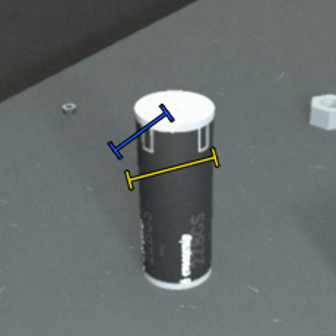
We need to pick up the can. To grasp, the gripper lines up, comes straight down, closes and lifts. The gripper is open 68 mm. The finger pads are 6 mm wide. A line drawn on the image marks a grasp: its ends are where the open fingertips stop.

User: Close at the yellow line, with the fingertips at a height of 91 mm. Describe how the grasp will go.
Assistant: It's held firmly, and lifts cleanly.
